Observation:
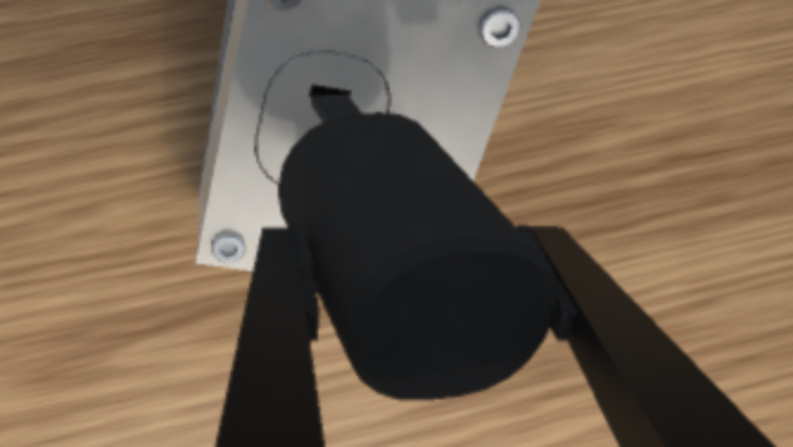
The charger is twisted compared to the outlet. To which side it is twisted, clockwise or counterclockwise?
Counterclockwise
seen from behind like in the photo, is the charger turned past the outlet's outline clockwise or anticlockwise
anticlockwise
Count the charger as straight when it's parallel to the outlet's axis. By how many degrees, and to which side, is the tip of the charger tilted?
10° to the left
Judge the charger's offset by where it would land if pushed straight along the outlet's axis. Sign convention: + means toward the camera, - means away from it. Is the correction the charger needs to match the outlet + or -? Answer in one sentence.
The correction is -.
